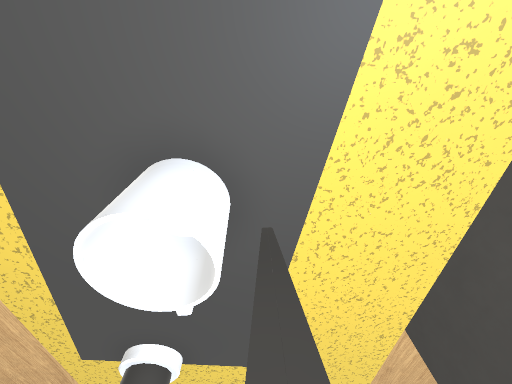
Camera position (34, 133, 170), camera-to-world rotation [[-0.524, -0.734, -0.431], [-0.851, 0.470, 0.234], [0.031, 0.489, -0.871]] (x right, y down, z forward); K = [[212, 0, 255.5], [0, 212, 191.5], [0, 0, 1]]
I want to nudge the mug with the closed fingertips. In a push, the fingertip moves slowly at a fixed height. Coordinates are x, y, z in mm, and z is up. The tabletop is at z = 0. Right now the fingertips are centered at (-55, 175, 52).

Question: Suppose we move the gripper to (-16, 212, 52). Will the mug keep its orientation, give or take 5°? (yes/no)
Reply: no

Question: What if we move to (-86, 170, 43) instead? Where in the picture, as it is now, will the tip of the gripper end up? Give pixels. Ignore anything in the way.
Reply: (289, 244)

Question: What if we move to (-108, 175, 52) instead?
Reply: (299, 271)
